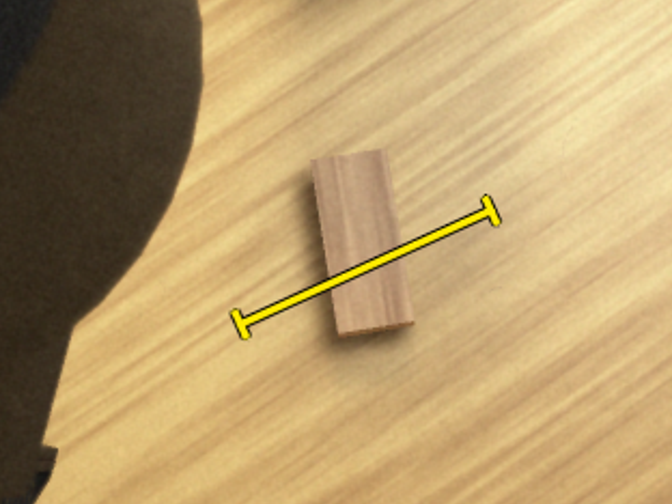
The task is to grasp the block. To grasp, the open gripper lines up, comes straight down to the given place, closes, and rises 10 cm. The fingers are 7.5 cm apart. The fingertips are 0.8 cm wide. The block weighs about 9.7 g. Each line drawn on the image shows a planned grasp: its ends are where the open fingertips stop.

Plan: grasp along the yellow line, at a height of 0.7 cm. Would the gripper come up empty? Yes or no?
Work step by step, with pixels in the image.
Open fingertips: (240, 324) and (490, 210)
Way in: clear.
The fingers overlap it by 0.9 cm from their tips.
Width at the pads: 2.3 cm
Once gripped, the pads press on it about 15° from head-on.
Weight: about 9.7 g
Center of mass: (362, 243), 0.6 cm horizontally from the middle of where it's gripped
The pads can hold that.
Answer: No
